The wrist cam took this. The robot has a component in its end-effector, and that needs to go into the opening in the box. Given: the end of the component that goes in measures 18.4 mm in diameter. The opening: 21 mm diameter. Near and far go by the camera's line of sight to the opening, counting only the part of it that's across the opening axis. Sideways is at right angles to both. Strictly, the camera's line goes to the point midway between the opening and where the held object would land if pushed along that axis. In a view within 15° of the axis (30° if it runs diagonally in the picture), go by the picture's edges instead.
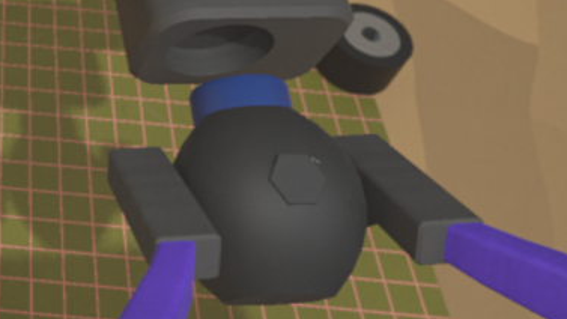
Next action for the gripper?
Tilt the component's rear end 4.3° right and 6.1° toward the camera, pivoting on its tip. Move the component 1.3 mm left and 3.7 mm toward the camera. Then push it straight in.
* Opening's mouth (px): [218, 51]
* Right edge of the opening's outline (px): [274, 39]
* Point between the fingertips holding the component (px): [242, 159]
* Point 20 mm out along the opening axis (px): [245, 147]
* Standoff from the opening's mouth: 6.9 mm
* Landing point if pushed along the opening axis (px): [228, 57]
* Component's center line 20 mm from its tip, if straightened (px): [265, 189]
